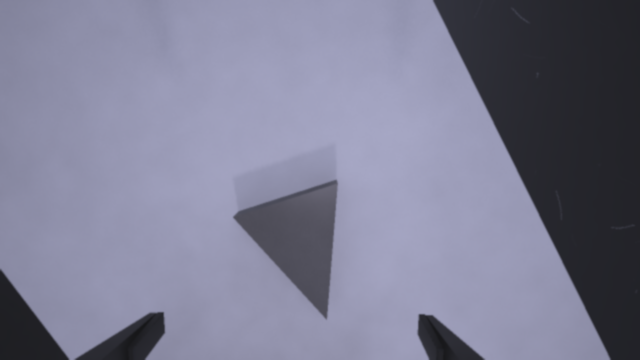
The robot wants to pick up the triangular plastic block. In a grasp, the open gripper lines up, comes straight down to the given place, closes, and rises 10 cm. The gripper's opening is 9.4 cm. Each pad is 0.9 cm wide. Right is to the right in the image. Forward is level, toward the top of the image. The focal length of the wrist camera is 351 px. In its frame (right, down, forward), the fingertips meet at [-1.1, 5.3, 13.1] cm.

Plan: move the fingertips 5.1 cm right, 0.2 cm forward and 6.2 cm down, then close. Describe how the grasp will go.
A finger hits the triangular plastic block on the way in.
